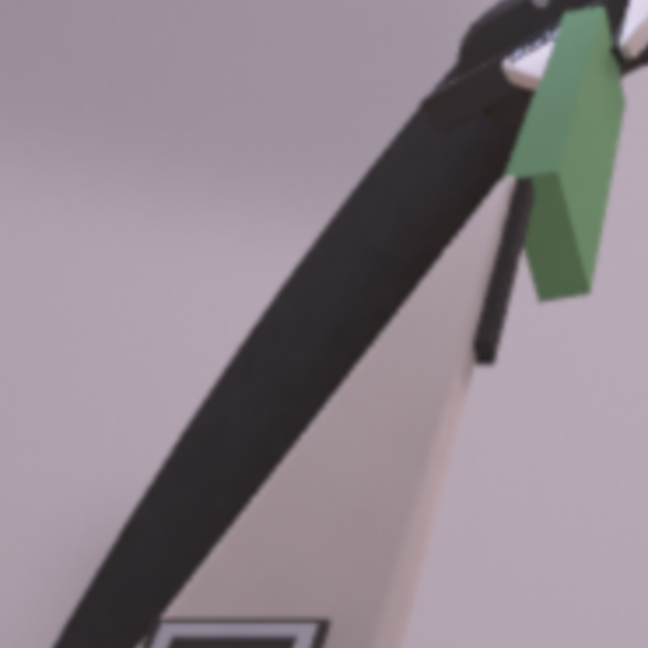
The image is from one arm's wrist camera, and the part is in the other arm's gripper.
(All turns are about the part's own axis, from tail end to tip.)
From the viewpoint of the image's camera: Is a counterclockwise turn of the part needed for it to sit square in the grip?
Yes

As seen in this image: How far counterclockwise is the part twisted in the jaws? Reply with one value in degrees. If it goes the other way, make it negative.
-18

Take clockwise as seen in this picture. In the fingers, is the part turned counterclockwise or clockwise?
Clockwise

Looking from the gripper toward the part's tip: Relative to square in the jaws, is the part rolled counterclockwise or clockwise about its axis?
Counterclockwise
